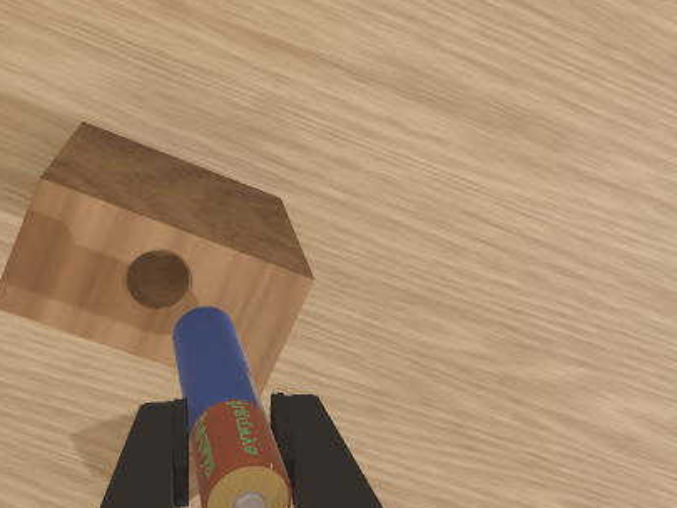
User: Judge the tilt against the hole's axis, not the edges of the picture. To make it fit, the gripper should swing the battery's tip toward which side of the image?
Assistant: Right
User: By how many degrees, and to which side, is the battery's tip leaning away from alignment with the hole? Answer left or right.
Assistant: 7 degrees, left
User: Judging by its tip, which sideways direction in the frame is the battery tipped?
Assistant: Left
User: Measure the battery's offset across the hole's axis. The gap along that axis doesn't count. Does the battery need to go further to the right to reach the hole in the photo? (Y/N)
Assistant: N
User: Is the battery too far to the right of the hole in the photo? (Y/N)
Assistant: Y
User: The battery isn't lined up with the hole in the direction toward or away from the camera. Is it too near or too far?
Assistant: Too far
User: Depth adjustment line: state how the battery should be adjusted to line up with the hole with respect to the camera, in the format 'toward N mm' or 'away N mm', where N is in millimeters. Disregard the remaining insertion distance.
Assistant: toward 10 mm
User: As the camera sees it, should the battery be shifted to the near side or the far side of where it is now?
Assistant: the near side
